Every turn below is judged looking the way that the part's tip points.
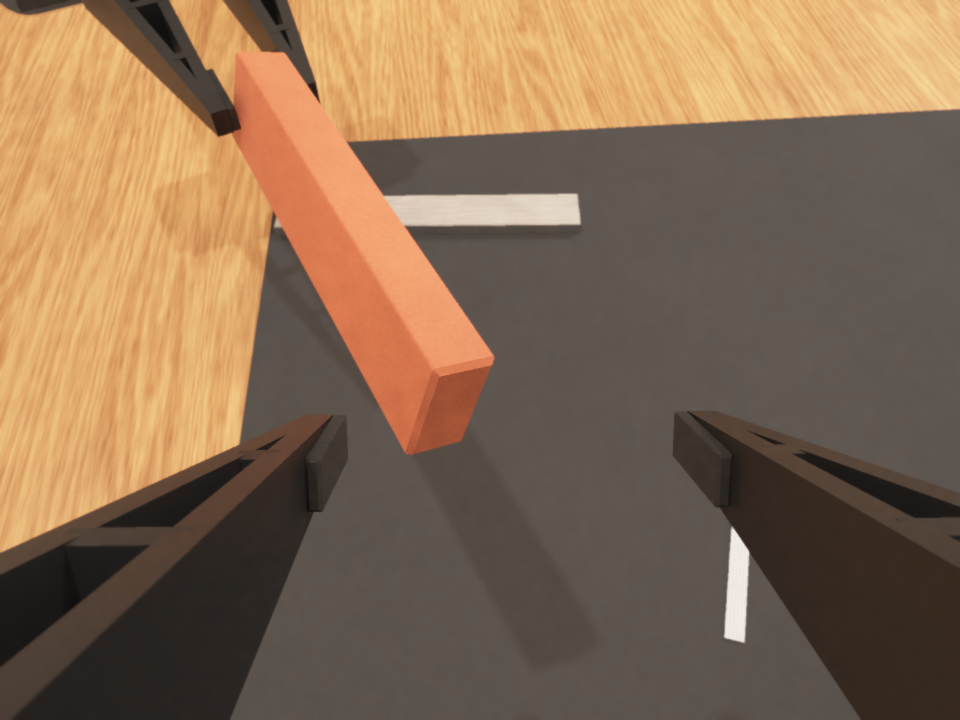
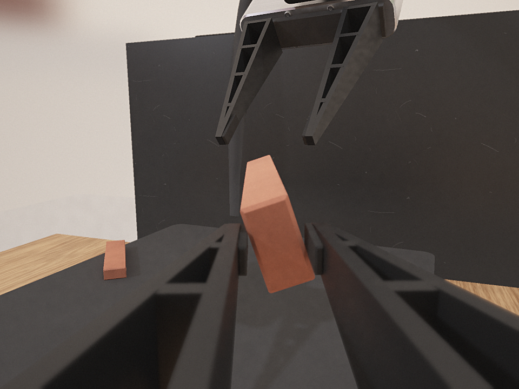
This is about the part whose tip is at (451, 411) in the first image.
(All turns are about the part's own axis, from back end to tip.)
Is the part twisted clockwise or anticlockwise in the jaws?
Anticlockwise
